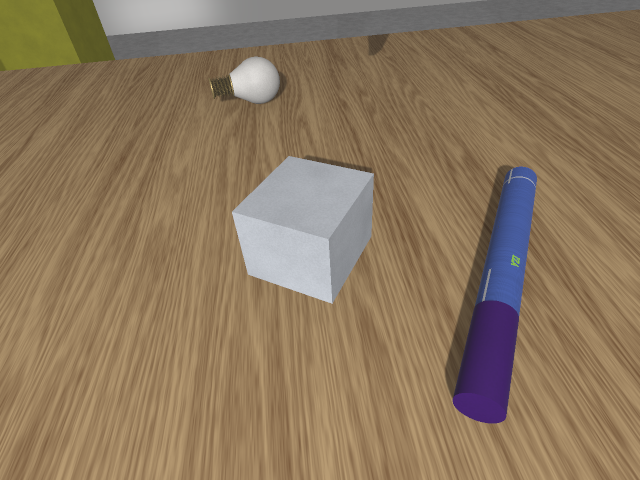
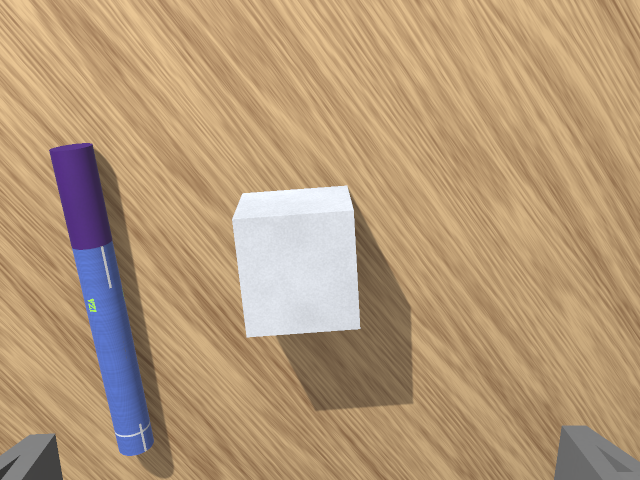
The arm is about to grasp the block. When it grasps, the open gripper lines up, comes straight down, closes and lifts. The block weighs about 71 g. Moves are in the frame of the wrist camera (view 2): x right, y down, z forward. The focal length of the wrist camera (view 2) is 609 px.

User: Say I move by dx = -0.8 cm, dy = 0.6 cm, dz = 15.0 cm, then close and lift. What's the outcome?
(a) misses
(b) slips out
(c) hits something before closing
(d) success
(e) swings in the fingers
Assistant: a

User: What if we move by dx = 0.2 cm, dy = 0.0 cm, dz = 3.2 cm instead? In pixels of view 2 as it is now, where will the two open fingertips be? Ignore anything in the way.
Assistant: [130, 416] and [509, 410]

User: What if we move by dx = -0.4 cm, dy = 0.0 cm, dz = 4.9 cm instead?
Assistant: [128, 396] and [464, 391]

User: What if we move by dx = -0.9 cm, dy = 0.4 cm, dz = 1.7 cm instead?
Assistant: [51, 460] and [477, 453]

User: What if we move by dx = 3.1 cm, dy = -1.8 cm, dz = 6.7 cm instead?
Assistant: [274, 315] and [576, 312]
